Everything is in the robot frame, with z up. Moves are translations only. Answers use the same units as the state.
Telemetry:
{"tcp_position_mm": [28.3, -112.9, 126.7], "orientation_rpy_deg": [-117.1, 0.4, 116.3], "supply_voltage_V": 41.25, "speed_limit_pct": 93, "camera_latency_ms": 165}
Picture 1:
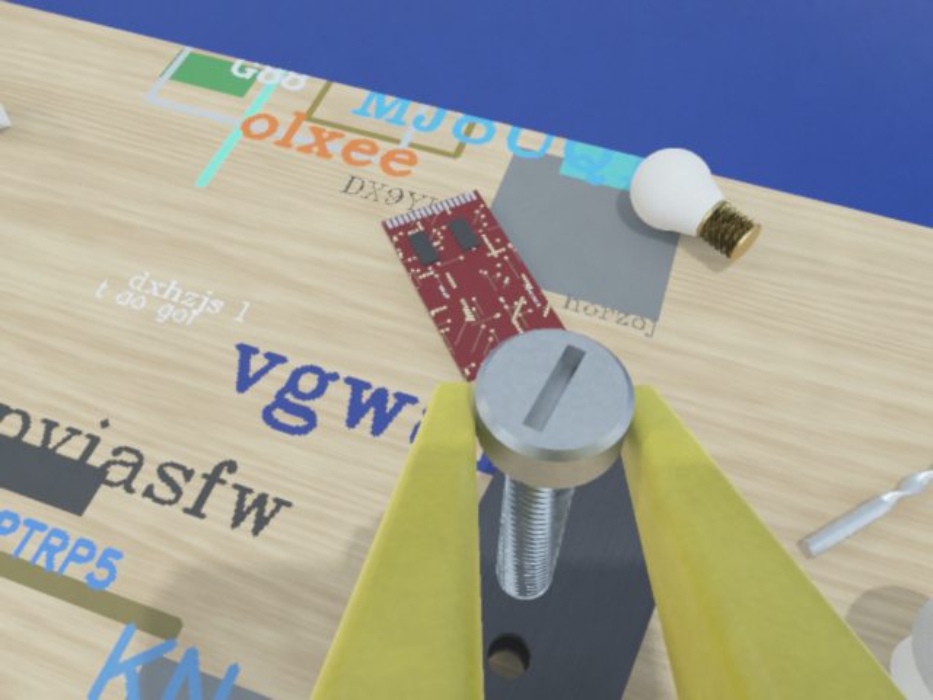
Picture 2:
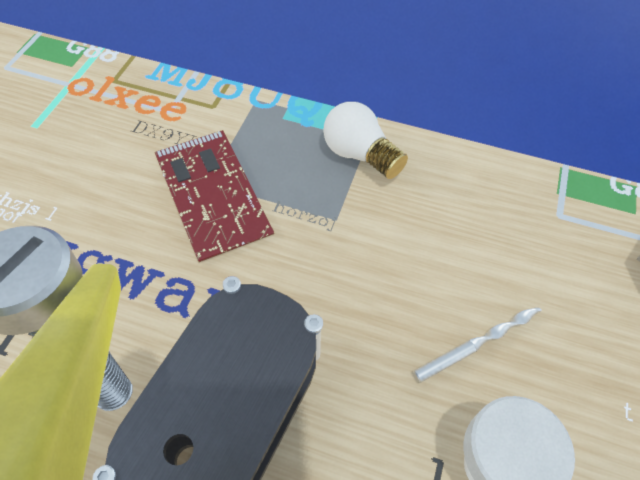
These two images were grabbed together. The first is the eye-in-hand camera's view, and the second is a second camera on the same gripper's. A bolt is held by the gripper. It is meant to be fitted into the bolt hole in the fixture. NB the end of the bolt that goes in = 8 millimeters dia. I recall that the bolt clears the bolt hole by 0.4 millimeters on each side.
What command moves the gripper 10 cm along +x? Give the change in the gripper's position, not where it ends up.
[100.0, 0.0, 0.0]

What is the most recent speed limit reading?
93%
